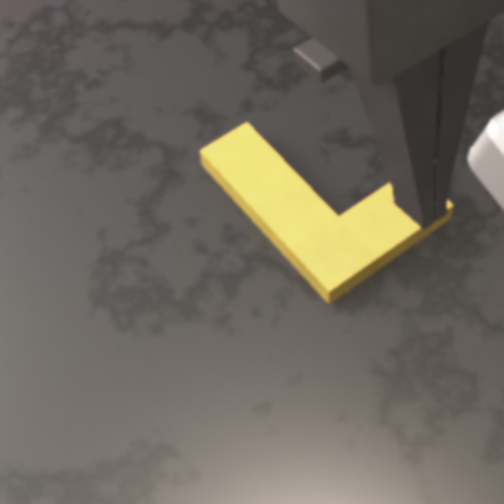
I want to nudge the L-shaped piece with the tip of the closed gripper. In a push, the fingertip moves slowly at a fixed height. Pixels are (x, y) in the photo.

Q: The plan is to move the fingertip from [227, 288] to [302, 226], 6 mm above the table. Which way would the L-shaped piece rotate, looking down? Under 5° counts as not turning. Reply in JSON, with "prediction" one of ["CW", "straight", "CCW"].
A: {"prediction": "straight"}
